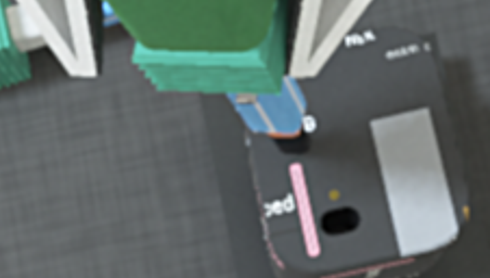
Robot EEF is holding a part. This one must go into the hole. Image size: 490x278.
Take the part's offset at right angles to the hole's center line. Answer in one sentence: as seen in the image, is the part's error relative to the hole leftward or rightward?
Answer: Its error is leftward.
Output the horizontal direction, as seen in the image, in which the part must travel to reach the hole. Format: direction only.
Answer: right
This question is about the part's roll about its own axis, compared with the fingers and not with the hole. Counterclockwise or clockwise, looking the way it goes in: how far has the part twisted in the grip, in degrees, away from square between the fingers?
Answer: clockwise, 10 degrees
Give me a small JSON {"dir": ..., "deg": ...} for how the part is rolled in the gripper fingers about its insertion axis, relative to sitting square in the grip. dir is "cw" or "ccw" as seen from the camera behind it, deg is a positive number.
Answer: {"dir": "cw", "deg": 10}
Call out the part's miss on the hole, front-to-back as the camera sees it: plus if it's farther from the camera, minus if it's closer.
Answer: +15 mm
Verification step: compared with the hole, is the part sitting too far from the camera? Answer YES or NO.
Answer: YES
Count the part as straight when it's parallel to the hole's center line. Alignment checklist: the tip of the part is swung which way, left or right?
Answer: right
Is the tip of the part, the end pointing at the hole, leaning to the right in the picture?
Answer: Yes
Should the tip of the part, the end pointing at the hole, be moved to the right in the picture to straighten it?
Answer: No
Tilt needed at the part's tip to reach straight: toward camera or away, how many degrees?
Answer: Toward, 2°
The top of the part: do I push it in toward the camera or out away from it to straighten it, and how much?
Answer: Out away from the camera, 2 degrees
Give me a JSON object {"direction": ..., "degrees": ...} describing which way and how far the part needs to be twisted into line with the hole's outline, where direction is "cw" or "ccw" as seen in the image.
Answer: {"direction": "ccw", "degrees": 22}
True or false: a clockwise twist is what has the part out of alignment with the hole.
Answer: True
